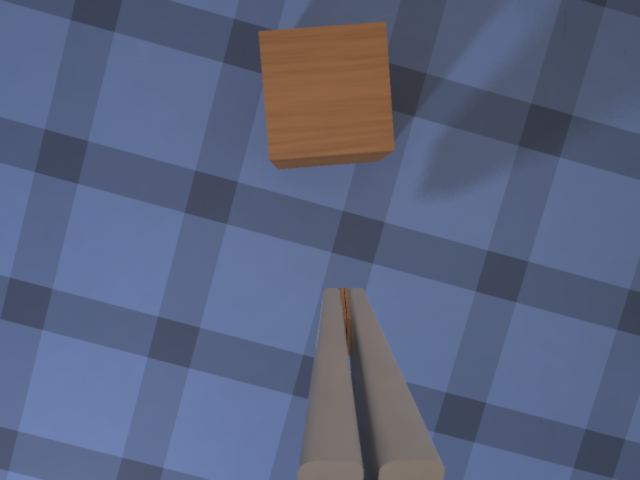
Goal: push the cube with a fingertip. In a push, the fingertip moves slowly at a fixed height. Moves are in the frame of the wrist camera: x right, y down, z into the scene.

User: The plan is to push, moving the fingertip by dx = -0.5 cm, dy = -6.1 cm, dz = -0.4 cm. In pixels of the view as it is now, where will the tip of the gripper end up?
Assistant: [328, 113]

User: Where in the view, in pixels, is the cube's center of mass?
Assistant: [325, 104]

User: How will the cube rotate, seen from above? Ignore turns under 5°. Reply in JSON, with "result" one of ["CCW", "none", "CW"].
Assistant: {"result": "none"}

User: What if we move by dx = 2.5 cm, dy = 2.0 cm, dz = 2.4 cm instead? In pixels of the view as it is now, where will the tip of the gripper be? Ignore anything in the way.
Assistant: [408, 350]

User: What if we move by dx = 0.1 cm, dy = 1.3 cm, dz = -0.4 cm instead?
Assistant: [347, 347]

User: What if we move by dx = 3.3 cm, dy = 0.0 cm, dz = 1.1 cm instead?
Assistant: [437, 301]

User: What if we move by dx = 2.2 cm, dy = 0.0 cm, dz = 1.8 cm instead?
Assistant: [401, 298]

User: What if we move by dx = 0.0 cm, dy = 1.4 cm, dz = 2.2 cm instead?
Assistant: [340, 336]

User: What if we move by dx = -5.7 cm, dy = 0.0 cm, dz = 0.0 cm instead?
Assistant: [168, 305]
